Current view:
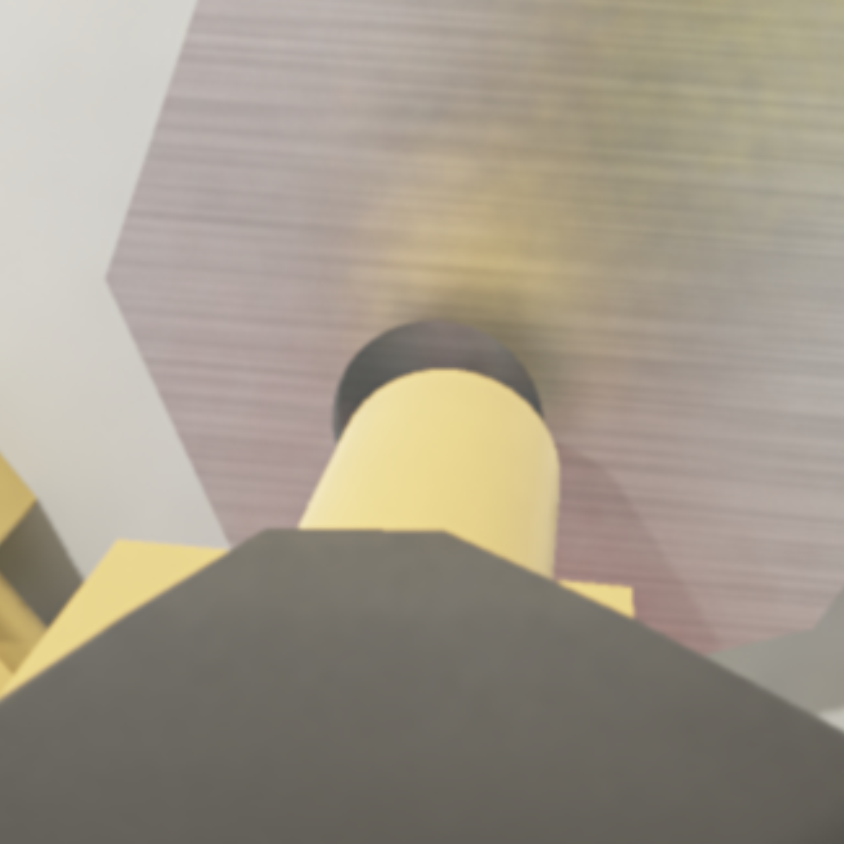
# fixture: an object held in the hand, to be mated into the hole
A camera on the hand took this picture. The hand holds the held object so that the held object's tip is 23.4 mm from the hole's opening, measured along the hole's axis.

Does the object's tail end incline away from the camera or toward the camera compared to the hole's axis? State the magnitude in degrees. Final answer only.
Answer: 0 deg

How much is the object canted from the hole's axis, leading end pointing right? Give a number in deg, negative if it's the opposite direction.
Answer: 0
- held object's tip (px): (448, 479)
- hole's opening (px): (437, 426)
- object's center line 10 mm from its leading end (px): (441, 503)
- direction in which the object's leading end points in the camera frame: [0.10, -0.51, 0.86]
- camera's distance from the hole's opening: 23.5 cm
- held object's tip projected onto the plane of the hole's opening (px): (462, 428)
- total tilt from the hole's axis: 0 deg
